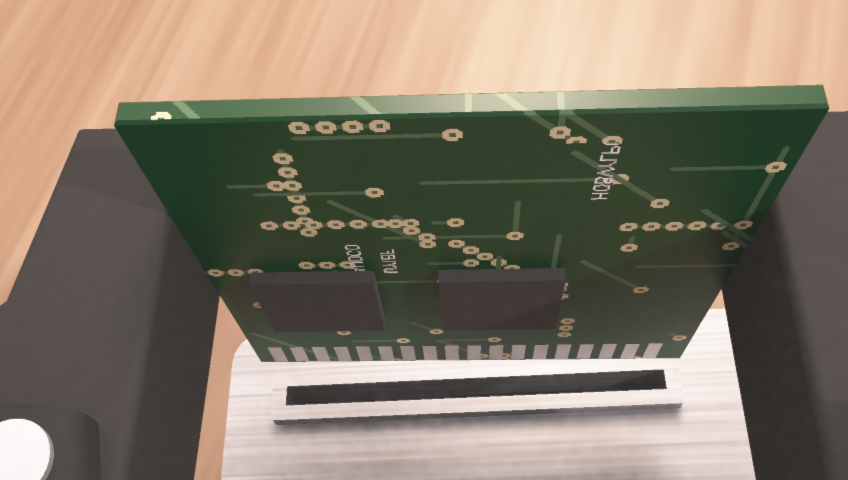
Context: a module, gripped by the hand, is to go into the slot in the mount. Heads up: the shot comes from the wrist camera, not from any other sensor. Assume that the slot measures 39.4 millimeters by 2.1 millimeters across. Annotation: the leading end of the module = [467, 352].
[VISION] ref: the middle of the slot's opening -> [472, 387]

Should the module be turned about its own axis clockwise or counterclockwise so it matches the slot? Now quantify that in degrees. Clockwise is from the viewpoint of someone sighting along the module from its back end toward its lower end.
counterclockwise, 1 deg

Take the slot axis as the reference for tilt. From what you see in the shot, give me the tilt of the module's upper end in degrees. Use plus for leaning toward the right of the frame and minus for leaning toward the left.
3°

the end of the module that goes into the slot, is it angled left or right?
left

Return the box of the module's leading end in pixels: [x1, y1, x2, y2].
[262, 342, 678, 362]

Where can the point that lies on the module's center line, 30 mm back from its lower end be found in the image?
[465, 182]

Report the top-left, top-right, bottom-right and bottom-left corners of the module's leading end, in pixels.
[264, 346], [676, 342], [678, 359], [262, 362]

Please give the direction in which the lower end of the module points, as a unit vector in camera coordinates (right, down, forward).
[0.05, 0.48, 0.87]

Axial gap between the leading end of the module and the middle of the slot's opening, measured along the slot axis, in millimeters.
10.0 mm

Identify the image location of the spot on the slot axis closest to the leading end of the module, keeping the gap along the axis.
[467, 353]

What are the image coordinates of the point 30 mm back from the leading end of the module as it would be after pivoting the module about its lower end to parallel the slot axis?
[442, 183]

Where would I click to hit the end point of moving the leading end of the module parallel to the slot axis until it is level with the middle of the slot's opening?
[472, 387]
